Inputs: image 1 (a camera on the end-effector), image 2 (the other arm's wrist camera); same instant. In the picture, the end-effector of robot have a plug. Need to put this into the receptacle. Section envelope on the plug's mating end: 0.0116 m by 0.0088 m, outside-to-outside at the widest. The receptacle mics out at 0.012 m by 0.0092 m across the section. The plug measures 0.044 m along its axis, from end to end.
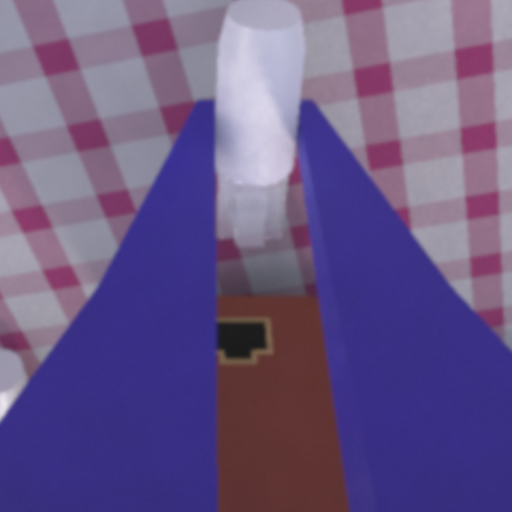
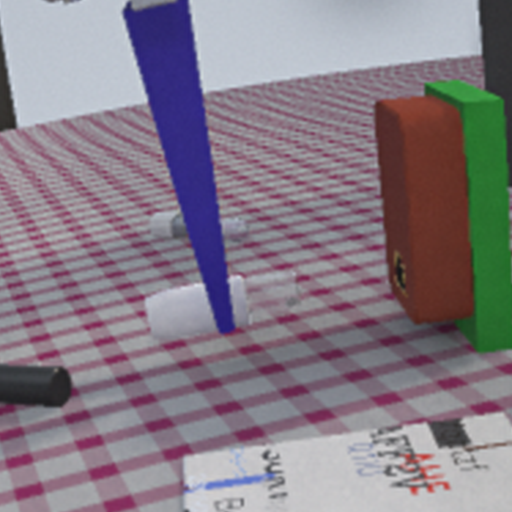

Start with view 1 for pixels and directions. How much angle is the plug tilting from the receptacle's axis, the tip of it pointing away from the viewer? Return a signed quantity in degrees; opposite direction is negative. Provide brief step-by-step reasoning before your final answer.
If it were straight, the plug would be seen about 45° from end-on
It's seen about 48° from end-on
Its tail end leans 48 - 45 = 3° away from the viewer, so its tip points toward the viewer
So: -3
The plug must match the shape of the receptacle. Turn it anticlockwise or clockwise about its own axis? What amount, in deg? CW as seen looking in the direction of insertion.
1 deg anticlockwise
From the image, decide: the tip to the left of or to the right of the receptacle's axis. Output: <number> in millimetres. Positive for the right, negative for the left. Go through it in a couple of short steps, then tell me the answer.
Tip at [248, 226], receptacle at [237, 335]
Gap along the axis ≈ 30.0 mm
Pushed straight in, it lands at [243, 331]
Its miss has a component of 6.3 px to the right
Scale that way ≈ 4.89 px/mm
Offset = 6.3 / 4.89 = 1.3 mm
So: 1.3
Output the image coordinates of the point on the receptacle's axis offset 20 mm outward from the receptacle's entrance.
[240, 268]
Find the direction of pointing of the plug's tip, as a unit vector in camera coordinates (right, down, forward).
[-0.03, 0.86, 0.50]
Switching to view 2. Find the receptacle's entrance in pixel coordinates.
[400, 274]
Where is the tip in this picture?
[298, 290]
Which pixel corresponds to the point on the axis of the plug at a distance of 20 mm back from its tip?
[230, 302]
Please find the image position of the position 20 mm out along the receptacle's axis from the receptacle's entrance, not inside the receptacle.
[332, 283]
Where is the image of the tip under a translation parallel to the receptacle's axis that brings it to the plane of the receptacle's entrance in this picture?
[399, 276]
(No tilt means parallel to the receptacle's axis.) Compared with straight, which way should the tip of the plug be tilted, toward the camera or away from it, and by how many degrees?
Away from the camera, 2°
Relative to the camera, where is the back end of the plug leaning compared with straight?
Away from the camera
